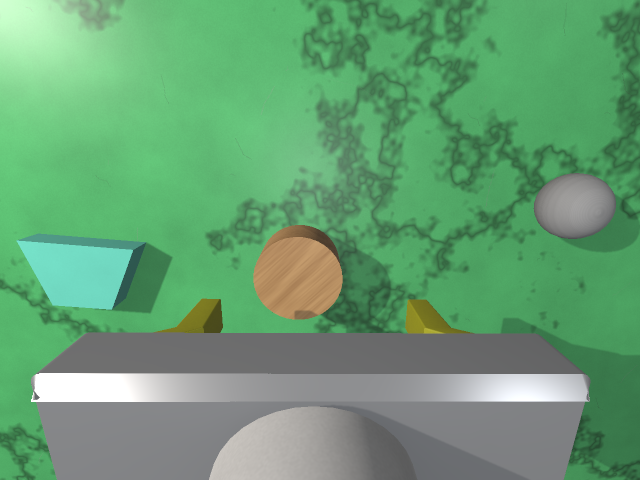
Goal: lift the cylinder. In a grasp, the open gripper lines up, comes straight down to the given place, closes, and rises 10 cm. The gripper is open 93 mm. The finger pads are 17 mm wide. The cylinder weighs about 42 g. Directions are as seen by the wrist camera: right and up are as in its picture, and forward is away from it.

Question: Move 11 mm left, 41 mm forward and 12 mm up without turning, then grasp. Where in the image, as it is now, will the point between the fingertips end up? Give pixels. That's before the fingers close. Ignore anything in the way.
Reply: (298, 280)

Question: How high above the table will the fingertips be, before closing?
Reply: 25 mm

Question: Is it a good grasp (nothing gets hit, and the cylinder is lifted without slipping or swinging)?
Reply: Yes
